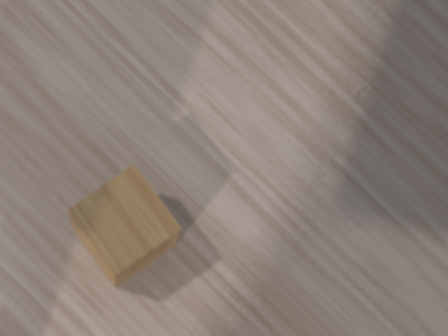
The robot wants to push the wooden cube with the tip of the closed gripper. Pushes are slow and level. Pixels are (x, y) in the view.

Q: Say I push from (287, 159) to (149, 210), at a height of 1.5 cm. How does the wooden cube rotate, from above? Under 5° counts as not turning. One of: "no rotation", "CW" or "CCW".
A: no rotation
